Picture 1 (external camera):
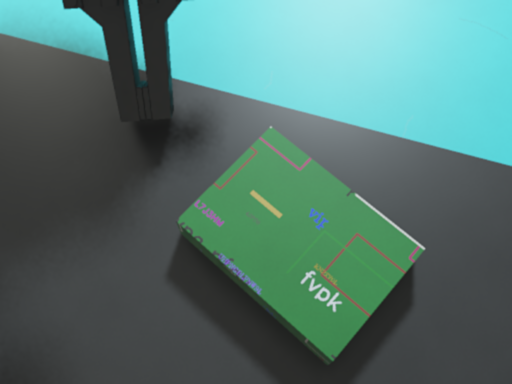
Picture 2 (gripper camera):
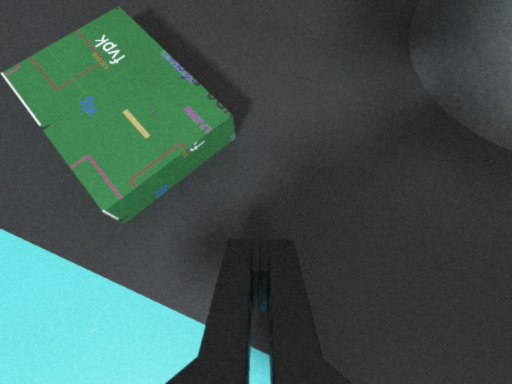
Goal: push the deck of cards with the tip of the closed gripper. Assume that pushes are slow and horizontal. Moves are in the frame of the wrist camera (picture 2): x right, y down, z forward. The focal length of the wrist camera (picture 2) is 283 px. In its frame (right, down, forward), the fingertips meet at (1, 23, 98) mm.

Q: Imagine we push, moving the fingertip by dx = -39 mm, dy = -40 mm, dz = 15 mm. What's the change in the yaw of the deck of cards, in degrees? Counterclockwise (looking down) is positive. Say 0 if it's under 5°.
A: 0

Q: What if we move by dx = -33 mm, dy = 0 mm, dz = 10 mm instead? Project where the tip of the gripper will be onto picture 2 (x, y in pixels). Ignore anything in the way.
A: (173, 254)
